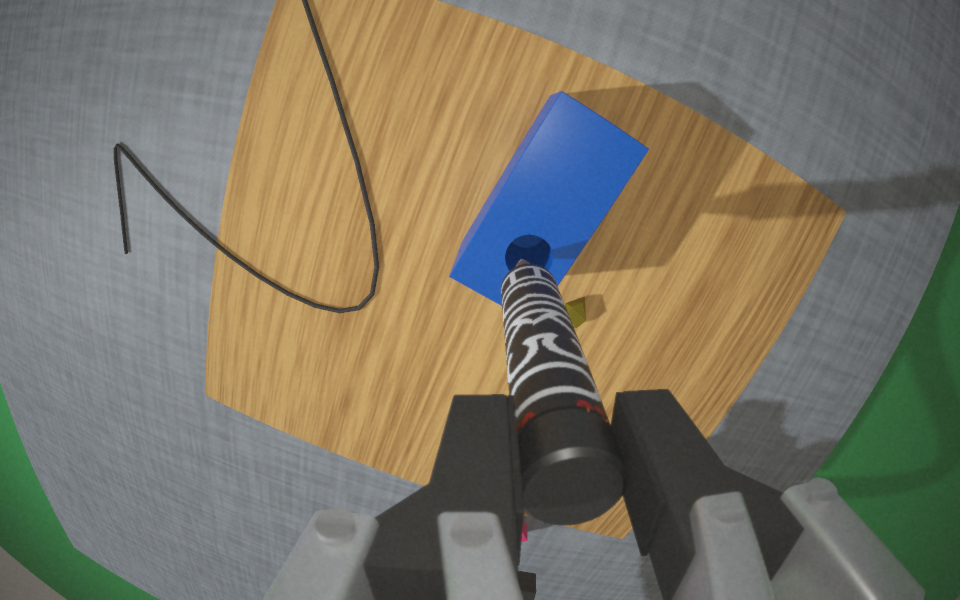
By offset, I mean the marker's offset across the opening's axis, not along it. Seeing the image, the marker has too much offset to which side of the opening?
The left

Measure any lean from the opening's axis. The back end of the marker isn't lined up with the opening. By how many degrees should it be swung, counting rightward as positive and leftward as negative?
-3.2°

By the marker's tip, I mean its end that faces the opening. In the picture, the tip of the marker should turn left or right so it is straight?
right
